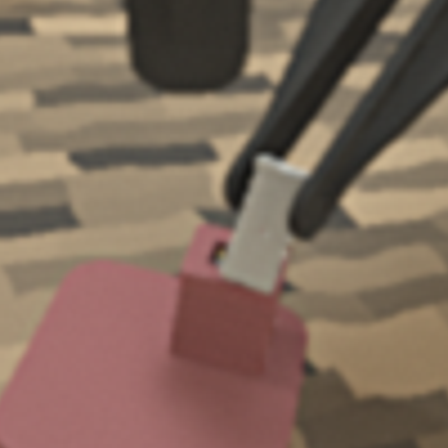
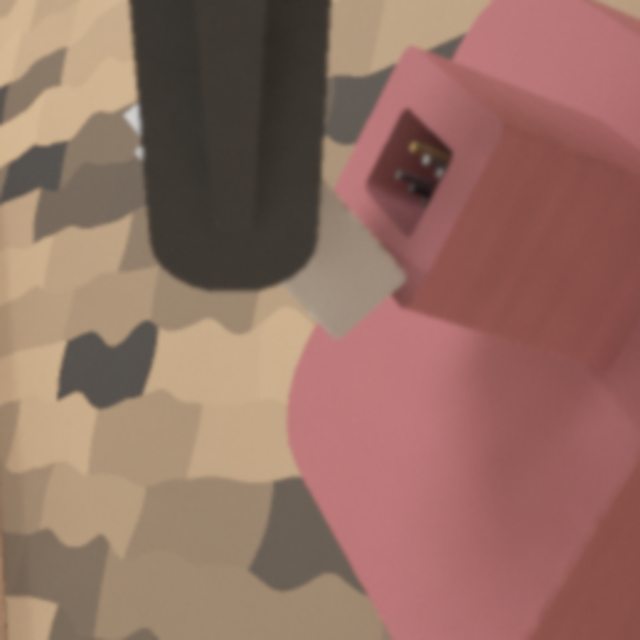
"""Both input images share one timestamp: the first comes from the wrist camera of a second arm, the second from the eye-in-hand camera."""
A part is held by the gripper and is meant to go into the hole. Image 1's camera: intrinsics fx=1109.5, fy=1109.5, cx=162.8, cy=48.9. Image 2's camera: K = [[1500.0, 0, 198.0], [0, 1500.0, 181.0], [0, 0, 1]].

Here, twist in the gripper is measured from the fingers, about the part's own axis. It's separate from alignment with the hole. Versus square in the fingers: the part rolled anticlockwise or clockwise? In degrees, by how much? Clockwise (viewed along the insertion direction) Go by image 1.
27° anticlockwise
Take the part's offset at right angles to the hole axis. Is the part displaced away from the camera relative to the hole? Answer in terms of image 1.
No
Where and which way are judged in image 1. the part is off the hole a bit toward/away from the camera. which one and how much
toward, 11 mm
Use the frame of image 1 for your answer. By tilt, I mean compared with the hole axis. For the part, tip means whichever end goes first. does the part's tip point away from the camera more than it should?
no
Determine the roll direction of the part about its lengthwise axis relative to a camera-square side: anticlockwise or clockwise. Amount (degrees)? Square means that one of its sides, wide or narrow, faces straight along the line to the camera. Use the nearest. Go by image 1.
Unclear from this view: somewhere between 12° clockwise and 22° anticlockwise. A closer look or another angle would help.
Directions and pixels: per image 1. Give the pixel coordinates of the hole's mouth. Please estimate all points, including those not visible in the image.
x=237, y=257
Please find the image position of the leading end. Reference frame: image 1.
x=245, y=280
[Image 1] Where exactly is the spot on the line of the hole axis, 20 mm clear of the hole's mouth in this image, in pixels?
x=251, y=179
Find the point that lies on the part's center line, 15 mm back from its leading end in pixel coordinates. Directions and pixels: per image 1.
x=271, y=212
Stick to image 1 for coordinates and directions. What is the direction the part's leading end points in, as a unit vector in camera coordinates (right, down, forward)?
[-0.34, 0.94, 0.03]
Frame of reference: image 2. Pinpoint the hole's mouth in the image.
x=407, y=171
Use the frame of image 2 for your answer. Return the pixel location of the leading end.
x=345, y=278
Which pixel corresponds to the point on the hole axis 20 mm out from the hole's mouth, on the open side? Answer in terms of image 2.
x=215, y=104
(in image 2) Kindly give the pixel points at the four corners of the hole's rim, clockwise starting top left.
x=405, y=104, x=456, y=153, x=409, y=241, x=362, y=187
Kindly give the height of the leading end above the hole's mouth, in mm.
3
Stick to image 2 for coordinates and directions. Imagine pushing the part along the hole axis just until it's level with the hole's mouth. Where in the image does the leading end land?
x=369, y=285
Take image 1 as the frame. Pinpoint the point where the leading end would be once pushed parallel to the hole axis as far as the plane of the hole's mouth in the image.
x=243, y=290
